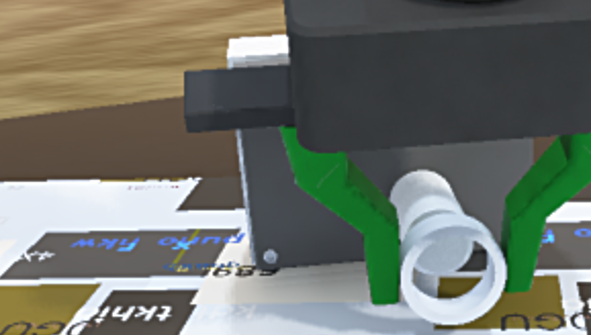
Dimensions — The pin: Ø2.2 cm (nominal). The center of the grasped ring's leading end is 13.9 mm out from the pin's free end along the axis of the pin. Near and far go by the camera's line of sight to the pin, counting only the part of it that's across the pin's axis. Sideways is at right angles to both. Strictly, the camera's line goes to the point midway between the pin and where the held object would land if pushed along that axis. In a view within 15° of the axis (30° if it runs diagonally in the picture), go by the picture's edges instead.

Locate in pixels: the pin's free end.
[439, 245]

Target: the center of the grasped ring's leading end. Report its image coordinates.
[447, 261]

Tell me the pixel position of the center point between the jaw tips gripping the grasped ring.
[449, 283]

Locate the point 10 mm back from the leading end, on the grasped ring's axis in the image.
[452, 274]

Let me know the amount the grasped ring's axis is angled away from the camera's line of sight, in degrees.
24

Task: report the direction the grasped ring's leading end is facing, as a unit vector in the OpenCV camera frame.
[-0.15, -0.41, 0.90]

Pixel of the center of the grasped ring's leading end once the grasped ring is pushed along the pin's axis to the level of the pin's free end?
[440, 245]

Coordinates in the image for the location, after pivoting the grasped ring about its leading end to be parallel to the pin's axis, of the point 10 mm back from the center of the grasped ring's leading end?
[452, 274]

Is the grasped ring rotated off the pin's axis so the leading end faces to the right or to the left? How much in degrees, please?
0°

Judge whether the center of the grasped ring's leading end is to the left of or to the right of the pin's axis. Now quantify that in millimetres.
0.2 mm right
